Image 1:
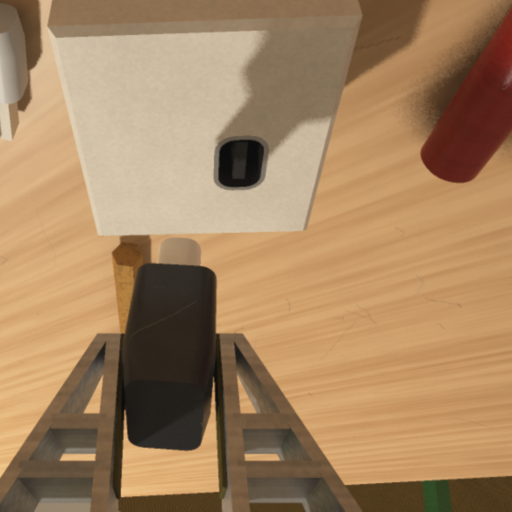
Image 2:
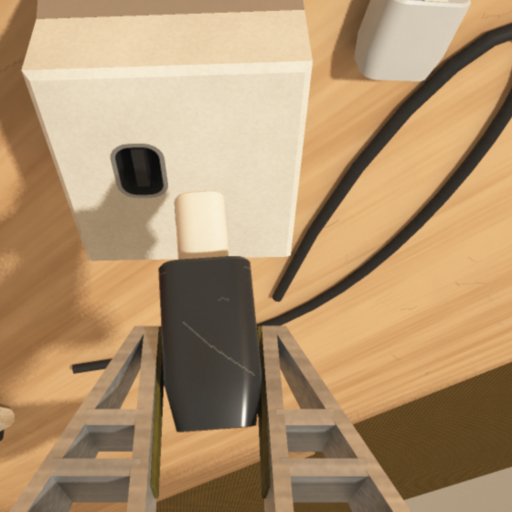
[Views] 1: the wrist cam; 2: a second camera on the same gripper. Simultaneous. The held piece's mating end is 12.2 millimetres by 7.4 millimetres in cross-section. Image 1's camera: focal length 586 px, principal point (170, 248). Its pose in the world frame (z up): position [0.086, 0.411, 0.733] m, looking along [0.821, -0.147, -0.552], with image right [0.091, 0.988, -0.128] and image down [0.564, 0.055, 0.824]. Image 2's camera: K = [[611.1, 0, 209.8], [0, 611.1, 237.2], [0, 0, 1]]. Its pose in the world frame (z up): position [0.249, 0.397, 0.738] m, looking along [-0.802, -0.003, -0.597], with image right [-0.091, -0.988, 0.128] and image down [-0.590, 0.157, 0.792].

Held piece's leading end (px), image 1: (179, 264)
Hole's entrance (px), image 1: (240, 164)
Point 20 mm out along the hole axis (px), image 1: (248, 255)
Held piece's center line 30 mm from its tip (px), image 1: (166, 396)
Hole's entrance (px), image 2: (140, 172)
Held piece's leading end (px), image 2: (199, 205)
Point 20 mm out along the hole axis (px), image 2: (131, 261)
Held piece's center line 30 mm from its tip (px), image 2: (213, 403)
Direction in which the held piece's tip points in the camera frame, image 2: [-0.07, -0.95, 0.31]
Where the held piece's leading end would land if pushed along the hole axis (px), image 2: (200, 135)
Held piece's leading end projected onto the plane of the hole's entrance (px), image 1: (178, 196)
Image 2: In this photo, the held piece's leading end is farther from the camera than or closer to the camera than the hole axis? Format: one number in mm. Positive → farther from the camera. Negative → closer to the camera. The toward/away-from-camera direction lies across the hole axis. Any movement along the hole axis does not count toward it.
-10
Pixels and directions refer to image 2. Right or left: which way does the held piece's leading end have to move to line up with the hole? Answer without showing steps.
Left
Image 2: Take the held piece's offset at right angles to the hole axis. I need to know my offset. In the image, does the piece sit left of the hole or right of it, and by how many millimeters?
Right of it, 10 mm
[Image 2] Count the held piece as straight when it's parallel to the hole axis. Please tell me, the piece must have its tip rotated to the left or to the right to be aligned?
To the right.
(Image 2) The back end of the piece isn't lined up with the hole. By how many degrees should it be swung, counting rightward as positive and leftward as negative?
-6°
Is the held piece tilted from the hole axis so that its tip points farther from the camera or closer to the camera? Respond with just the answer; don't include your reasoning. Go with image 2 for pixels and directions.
Closer
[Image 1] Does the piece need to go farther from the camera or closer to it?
Closer to the camera, by 8 mm.
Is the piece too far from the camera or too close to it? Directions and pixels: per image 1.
Too far from the camera, by 8 mm.
